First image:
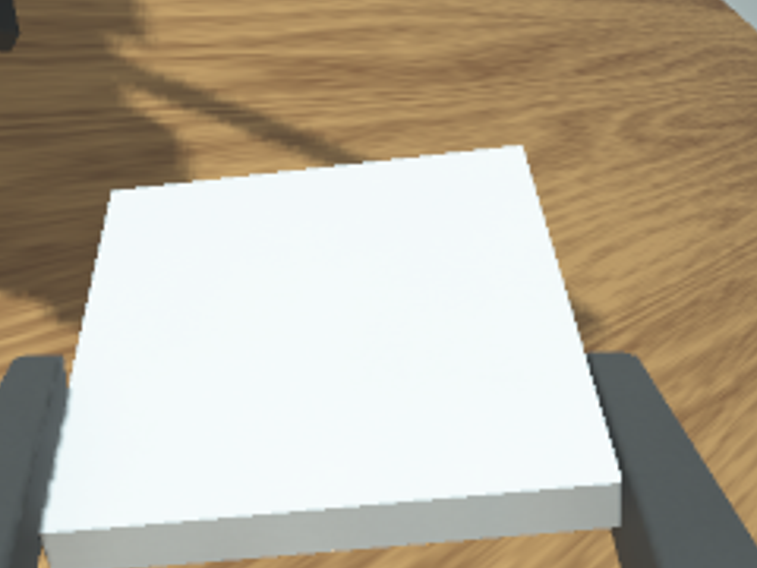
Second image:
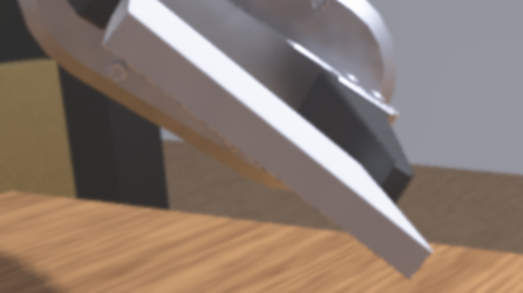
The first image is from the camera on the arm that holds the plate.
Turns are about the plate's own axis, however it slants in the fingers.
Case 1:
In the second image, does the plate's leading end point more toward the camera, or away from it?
toward
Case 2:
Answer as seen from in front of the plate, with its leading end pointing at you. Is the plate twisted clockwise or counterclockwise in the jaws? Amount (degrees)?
clockwise, 7 degrees
